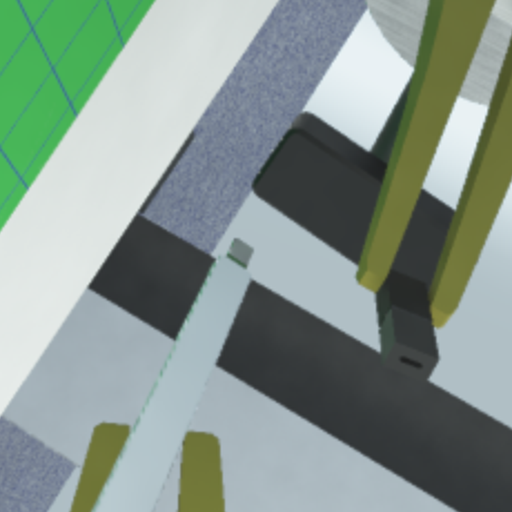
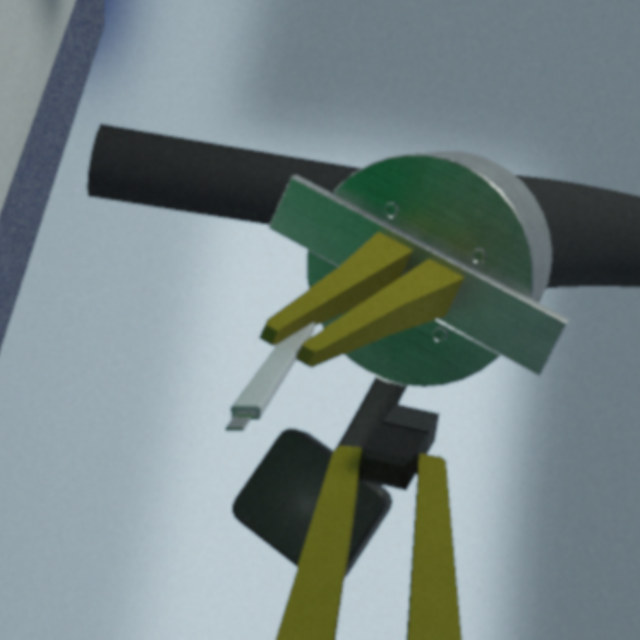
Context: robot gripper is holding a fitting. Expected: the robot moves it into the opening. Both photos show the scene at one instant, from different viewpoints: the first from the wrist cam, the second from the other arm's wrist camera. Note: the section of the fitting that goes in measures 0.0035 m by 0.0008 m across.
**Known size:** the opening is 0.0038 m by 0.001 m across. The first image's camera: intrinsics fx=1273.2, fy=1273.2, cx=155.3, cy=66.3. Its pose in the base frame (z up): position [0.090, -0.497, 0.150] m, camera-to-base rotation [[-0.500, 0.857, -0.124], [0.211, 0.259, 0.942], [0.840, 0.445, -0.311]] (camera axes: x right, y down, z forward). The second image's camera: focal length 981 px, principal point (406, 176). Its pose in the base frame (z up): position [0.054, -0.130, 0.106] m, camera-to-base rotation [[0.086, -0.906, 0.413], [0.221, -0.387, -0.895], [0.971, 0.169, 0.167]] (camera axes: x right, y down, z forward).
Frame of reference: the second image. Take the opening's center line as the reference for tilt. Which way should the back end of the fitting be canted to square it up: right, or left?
It should be canted right.

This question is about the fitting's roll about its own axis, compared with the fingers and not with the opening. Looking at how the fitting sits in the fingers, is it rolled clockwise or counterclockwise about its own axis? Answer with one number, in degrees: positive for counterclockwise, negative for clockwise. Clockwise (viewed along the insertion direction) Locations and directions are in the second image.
-26

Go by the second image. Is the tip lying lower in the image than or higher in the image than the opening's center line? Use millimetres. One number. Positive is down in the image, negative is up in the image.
3.5

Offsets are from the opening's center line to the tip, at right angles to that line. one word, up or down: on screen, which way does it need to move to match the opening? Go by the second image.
up

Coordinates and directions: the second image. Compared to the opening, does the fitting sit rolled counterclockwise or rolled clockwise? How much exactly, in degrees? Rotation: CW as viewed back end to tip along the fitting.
9° clockwise

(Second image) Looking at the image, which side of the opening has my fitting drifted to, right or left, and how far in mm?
Left, 32.3 mm

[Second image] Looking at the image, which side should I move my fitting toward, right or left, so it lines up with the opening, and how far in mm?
Right, 32.3 mm

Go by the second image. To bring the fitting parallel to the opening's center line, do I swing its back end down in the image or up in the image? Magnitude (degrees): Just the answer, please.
1° down

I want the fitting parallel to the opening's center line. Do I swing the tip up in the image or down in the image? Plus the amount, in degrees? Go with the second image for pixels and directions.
1° up

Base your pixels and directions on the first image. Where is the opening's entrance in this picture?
(411, 362)

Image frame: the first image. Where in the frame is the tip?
(244, 244)

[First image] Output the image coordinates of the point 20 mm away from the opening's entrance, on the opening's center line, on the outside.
(422, 443)

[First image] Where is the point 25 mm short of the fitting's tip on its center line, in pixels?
(208, 322)

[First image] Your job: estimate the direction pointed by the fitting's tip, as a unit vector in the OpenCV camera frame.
[0.25, -0.29, 0.92]

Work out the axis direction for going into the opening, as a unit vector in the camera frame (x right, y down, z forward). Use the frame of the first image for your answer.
[0.10, -0.35, 0.93]

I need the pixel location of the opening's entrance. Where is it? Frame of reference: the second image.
(416, 421)

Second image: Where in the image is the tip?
(234, 429)

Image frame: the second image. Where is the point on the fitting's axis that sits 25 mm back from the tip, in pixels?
(262, 387)

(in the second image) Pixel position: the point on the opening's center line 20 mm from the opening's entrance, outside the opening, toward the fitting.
(437, 390)

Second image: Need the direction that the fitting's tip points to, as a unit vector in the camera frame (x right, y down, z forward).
[-0.05, 0.08, -1.00]

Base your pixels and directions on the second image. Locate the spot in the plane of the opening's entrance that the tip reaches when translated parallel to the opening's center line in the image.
(233, 430)

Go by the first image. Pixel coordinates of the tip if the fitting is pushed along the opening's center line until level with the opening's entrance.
(244, 243)

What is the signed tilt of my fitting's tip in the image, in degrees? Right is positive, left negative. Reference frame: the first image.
8°

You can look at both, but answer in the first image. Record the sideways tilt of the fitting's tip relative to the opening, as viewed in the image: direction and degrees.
Right, 8°
